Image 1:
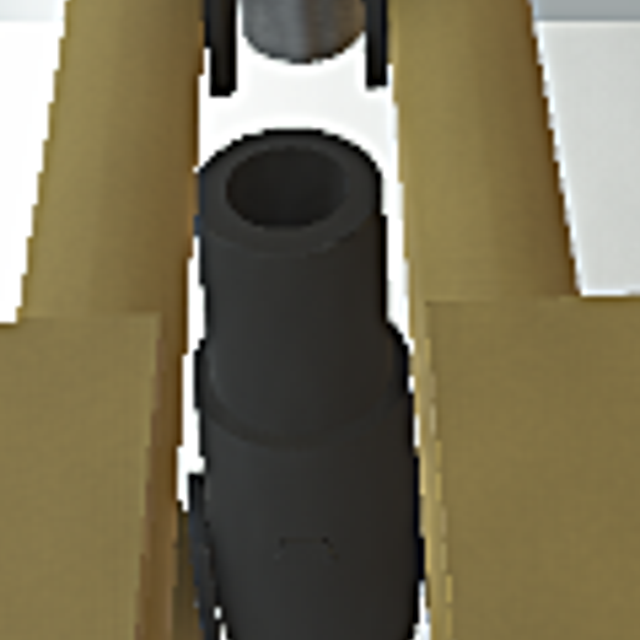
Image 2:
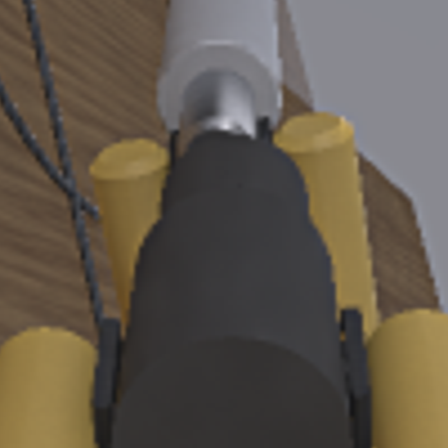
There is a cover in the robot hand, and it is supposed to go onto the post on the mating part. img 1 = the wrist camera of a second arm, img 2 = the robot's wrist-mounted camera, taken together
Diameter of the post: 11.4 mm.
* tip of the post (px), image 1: (303, 36)
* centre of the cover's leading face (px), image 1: (287, 187)
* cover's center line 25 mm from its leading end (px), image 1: (301, 366)
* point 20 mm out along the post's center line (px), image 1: (314, 197)
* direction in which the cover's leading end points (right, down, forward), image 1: [-0.07, -0.82, -0.57]
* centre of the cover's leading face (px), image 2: (234, 203)
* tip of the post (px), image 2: (216, 159)
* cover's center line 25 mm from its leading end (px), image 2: (233, 281)
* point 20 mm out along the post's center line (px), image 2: (214, 211)
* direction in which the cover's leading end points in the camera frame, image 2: [0.02, -0.44, 0.90]
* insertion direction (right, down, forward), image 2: [0.01, -0.44, 0.90]
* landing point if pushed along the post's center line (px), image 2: (235, 154)
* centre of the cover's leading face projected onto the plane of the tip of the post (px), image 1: (275, 35)
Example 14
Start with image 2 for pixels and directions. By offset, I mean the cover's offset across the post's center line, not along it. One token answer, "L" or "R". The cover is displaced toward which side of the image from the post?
R
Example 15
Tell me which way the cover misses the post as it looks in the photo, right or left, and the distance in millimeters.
Right, 2.6 millimeters
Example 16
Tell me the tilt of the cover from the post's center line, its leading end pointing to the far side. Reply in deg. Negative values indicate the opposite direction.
0
